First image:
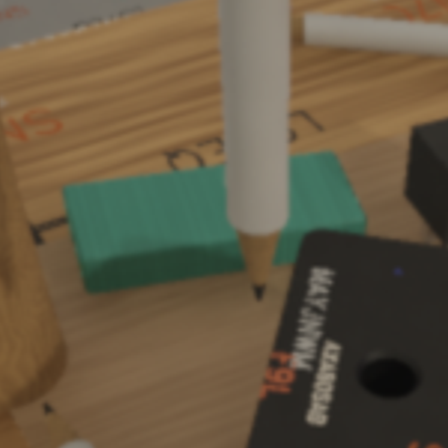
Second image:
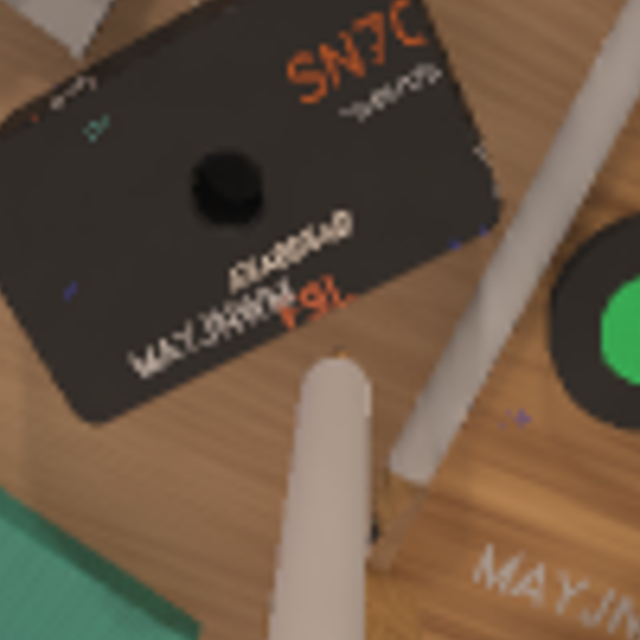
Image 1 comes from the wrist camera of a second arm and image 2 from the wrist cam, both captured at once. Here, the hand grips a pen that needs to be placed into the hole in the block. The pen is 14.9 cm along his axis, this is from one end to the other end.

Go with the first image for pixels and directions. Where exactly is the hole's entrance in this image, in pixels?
(389, 374)

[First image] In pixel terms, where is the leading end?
(259, 299)

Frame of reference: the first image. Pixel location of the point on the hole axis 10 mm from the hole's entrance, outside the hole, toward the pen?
(393, 339)

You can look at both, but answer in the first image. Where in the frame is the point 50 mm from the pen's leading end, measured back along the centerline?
(254, 45)

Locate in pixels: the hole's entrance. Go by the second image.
(227, 194)

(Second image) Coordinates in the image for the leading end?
(338, 351)

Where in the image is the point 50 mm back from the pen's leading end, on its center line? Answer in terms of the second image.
(329, 469)

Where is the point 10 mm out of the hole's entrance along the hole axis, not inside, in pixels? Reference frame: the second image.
(222, 208)

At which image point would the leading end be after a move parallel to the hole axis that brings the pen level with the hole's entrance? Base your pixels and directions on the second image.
(341, 308)

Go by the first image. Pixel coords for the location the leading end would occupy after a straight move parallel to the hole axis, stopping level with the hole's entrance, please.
(261, 385)

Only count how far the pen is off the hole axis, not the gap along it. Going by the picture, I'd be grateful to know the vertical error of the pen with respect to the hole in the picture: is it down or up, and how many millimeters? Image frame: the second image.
Down, 18.9 mm

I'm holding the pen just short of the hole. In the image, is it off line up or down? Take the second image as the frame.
down

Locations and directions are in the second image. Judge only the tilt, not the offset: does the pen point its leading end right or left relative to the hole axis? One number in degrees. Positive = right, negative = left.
0

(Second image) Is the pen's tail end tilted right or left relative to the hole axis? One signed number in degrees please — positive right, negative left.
0
